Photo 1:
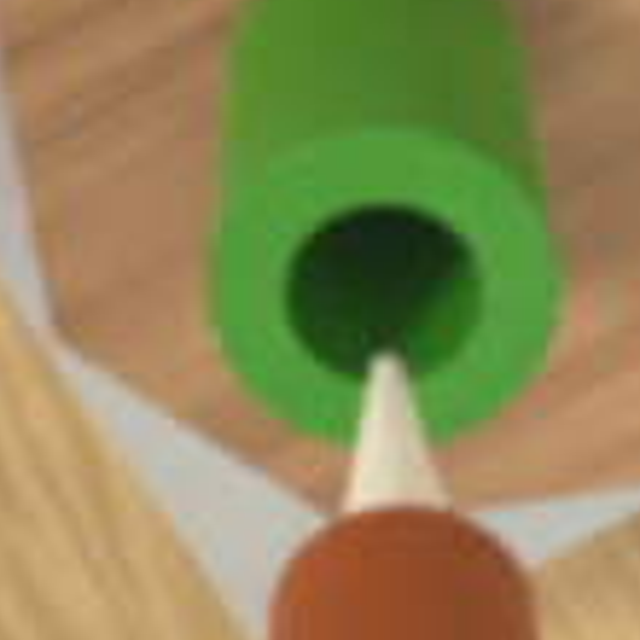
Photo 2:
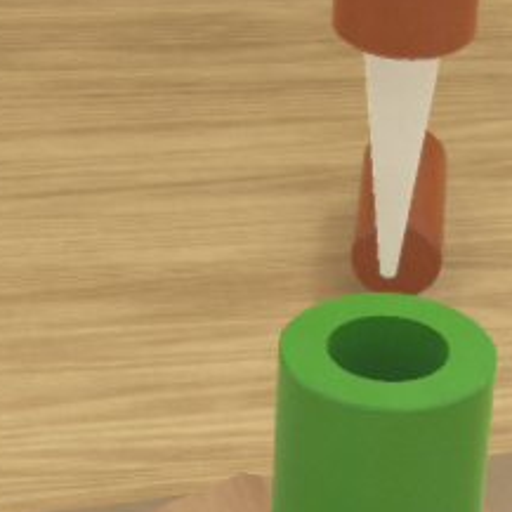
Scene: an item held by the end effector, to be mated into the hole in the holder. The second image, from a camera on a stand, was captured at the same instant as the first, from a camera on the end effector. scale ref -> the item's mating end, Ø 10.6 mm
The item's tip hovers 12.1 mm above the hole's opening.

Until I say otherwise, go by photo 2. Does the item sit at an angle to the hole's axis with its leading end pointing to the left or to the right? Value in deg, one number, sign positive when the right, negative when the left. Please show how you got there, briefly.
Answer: Leading end at (387, 273)
30 mm back along its center line: (400, 77)
If it were straight, that would be at (401, 77)
The difference has a component of 0.8 px to the left
At about 7.62 px/mm, that's 0.8 / 7.62 = 0.1 mm
Its rear end leans asin(0.1 / 30) = 0° that way
So: 0
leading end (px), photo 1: (387, 368)
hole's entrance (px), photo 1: (383, 294)
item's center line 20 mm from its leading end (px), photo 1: (394, 493)
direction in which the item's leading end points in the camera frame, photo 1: [-0.02, -0.28, 0.96]
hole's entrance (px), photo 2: (388, 348)
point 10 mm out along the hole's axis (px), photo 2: (392, 287)
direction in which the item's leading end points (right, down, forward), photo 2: [-0.08, 0.86, 0.51]
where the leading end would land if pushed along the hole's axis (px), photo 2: (382, 347)
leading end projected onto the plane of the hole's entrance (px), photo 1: (384, 302)
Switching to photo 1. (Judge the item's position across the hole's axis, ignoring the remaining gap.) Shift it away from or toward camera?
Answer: Toward
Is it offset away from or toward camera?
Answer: Away
